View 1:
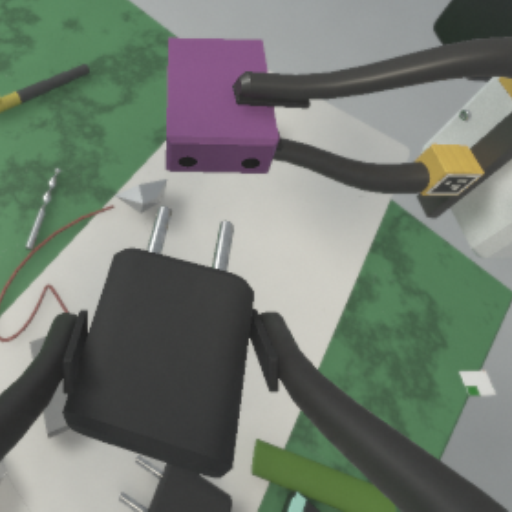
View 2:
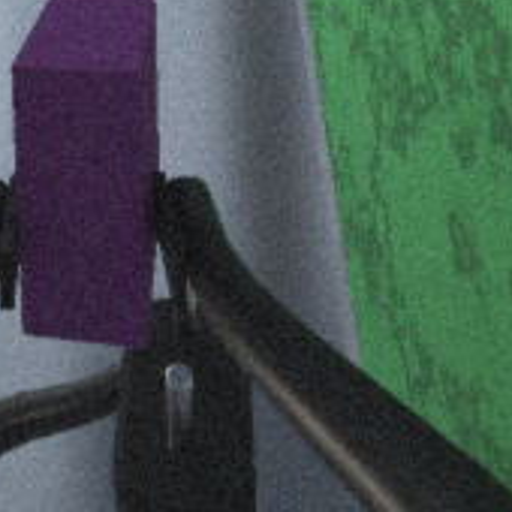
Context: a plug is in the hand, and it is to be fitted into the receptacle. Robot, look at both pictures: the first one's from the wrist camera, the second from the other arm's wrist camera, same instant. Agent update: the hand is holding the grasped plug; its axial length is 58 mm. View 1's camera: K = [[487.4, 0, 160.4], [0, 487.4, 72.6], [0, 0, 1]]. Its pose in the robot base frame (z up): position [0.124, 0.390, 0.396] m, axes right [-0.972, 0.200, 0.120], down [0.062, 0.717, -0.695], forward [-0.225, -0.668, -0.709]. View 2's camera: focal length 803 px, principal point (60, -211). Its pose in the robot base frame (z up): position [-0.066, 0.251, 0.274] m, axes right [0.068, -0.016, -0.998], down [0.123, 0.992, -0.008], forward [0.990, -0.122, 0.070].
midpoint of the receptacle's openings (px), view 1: (219, 162)
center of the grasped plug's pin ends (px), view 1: (196, 215)
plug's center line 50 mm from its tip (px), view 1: (152, 408)
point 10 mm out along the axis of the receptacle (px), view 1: (221, 192)
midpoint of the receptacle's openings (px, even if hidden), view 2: (110, 274)
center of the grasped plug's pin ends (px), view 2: (180, 319)
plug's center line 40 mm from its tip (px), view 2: (187, 476)
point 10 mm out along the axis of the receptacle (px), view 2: (112, 330)
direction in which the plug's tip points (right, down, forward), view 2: [-0.08, -0.94, -0.32]
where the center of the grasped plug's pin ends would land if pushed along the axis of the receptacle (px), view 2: (179, 253)
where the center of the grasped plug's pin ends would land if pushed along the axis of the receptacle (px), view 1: (195, 180)
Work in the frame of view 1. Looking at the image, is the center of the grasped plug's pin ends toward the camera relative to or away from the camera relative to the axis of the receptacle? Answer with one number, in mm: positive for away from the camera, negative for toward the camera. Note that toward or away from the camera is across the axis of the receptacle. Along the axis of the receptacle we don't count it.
10
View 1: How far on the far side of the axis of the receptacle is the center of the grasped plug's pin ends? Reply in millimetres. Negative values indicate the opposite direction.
10
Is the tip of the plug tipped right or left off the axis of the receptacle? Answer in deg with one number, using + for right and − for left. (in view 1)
13.1
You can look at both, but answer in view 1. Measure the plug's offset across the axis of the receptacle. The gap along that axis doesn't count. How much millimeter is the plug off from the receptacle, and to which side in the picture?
8 mm to the left
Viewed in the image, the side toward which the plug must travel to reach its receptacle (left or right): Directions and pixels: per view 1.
Right
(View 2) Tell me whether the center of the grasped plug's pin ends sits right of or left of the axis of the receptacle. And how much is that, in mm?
right, 12 mm
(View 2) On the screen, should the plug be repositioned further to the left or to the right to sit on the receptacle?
It should be repositioned further to the left.
